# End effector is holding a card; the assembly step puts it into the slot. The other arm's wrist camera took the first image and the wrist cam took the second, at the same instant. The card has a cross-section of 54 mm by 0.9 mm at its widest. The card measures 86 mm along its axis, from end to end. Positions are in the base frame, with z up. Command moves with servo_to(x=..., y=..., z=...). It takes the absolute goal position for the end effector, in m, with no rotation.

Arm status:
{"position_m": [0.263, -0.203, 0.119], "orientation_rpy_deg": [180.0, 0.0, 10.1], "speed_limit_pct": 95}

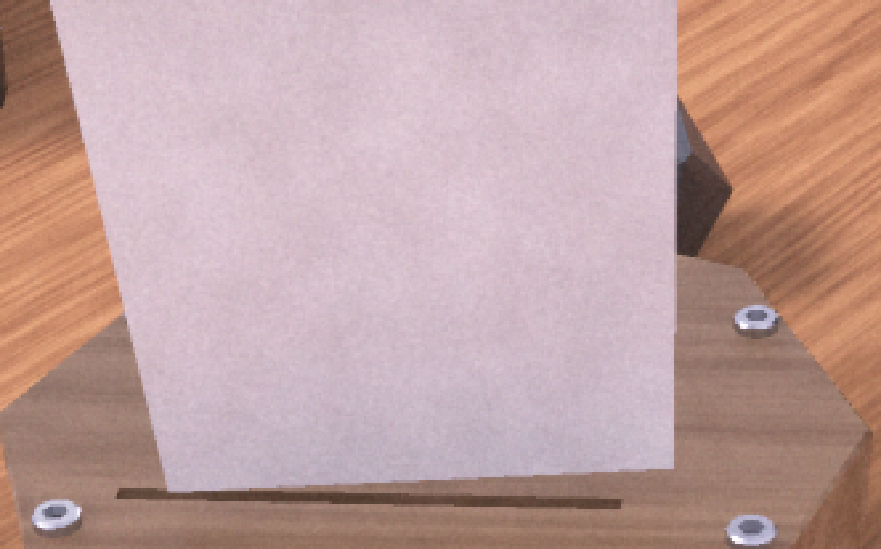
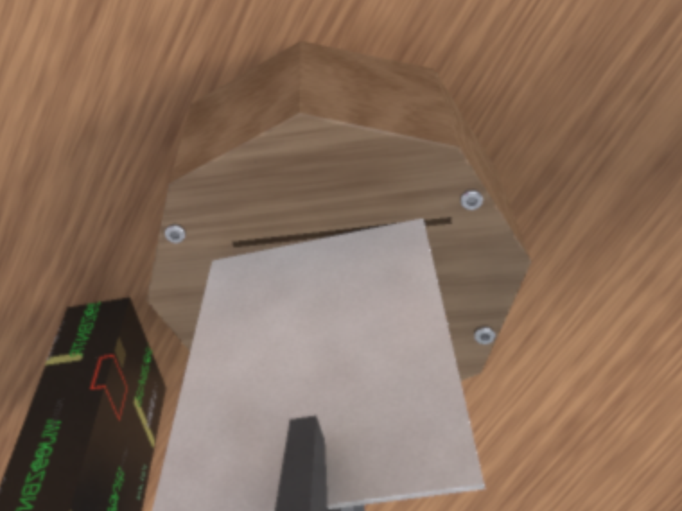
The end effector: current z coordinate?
0.119 m
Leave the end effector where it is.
servo_to(x=0.263, y=-0.203, z=0.119)
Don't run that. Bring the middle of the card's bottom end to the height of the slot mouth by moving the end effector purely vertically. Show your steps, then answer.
Now at [0.263, -0.203, 0.119]
Move by [0.000, 0.000, -0.003]
x: 0.263 + 0.000 = 0.263
y: -0.203 + 0.000 = -0.203
z: 0.119 - 0.003 = 0.116
=> servo_to(x=0.263, y=-0.203, z=0.116)
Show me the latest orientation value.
[180.0, 0.0, 10.1]
